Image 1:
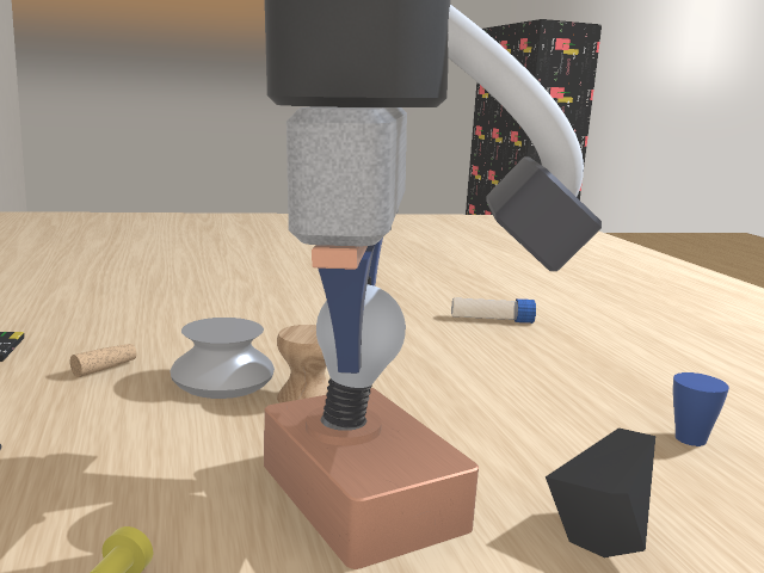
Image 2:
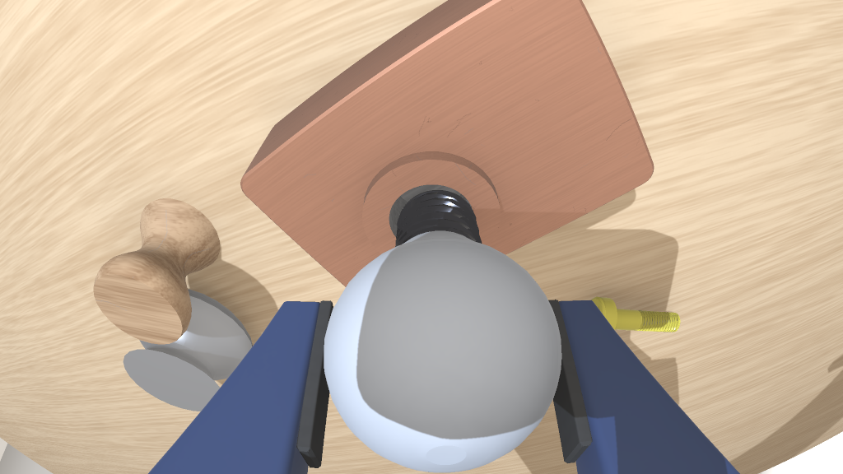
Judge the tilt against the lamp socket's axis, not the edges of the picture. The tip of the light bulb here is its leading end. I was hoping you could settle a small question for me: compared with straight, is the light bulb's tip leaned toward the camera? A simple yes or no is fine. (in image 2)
No
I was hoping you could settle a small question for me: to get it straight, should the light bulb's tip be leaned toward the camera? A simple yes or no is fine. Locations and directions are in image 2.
Yes
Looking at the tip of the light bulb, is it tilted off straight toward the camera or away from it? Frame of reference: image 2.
Away
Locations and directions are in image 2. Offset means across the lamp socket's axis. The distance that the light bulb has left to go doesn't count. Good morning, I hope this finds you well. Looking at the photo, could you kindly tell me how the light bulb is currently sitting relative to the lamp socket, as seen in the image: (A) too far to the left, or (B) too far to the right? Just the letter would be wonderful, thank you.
B
